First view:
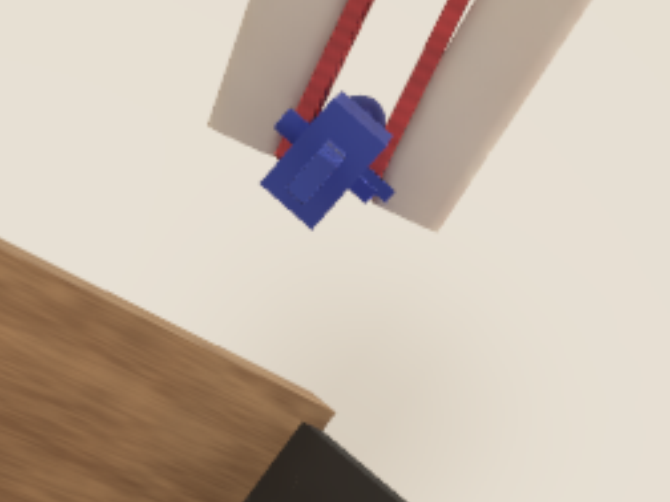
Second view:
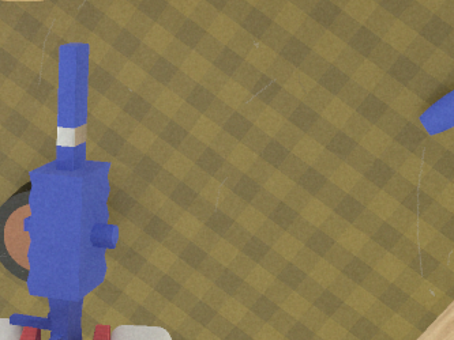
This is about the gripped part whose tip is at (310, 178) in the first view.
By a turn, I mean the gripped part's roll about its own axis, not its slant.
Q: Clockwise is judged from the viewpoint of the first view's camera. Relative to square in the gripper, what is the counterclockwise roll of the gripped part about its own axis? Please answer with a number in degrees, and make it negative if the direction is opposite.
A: -16
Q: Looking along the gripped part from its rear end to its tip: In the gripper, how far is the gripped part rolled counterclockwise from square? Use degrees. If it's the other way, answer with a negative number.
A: 16
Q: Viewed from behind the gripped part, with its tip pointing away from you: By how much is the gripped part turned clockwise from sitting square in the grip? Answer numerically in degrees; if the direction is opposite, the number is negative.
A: -16
